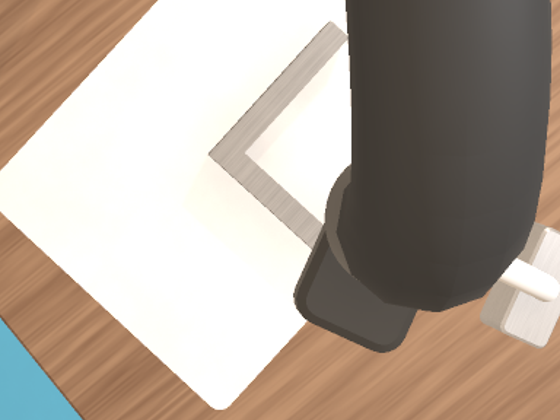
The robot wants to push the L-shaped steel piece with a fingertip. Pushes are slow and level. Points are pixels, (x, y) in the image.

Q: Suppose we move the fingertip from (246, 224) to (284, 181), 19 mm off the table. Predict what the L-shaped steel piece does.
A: It slides, and turns counterclockwise by about 15° (seen from above).
